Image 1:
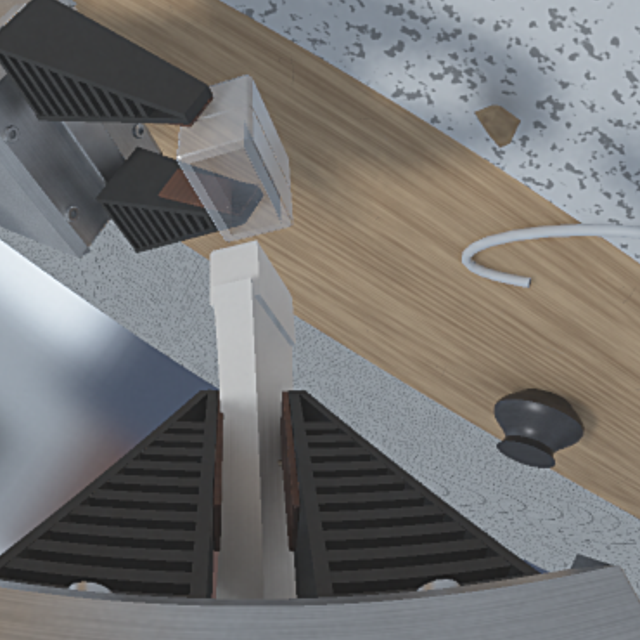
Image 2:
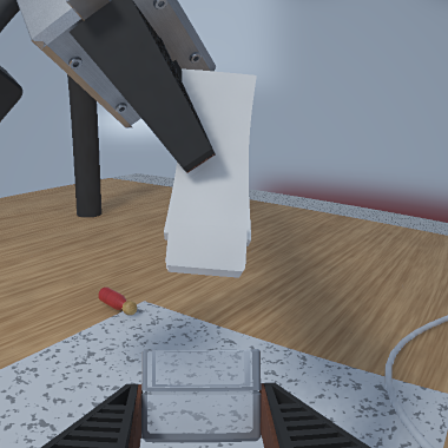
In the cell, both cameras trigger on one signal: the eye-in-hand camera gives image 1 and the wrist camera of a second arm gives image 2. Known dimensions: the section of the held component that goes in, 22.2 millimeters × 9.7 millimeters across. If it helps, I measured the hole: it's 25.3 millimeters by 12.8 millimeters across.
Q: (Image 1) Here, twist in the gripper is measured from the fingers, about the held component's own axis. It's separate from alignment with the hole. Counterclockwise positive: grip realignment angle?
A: -22°
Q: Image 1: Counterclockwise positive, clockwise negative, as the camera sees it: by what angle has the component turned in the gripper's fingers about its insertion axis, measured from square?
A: 22°
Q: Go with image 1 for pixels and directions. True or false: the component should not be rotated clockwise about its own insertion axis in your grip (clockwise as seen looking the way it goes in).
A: False
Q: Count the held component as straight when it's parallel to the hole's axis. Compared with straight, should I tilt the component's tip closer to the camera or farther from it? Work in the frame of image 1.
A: Farther from the camera.
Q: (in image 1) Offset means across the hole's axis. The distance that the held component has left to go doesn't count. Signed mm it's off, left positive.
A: -3.3 mm
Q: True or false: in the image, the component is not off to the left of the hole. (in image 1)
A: True
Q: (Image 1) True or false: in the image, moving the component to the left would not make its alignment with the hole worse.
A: True
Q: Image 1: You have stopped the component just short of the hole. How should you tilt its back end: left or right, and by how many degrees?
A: Left, 2°
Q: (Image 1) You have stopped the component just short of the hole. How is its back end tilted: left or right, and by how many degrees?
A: Right, 2°
